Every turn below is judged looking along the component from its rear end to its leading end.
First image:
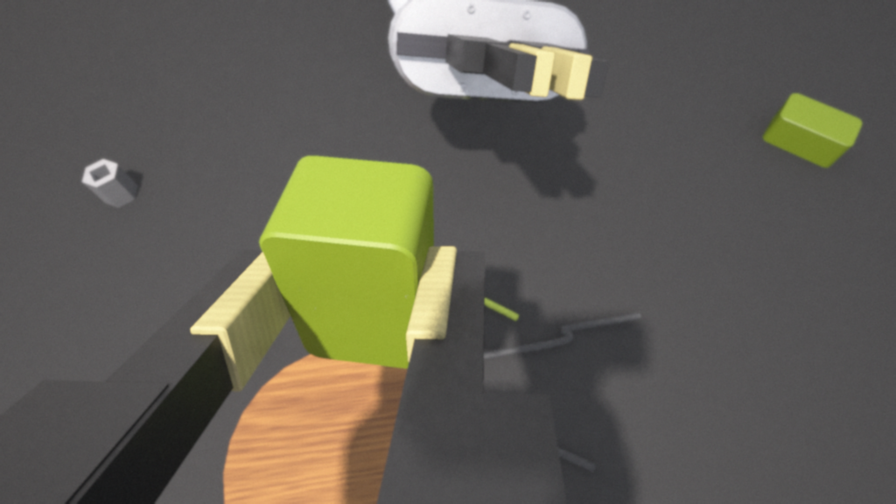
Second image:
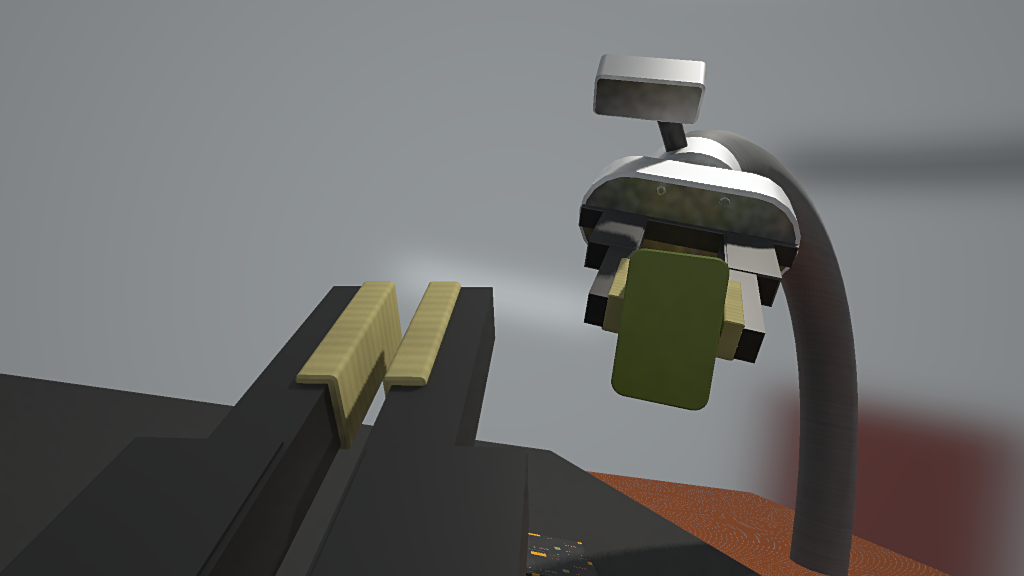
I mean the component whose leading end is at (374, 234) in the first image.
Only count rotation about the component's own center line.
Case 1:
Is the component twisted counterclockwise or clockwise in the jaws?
clockwise

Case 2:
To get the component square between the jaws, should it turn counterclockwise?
yes
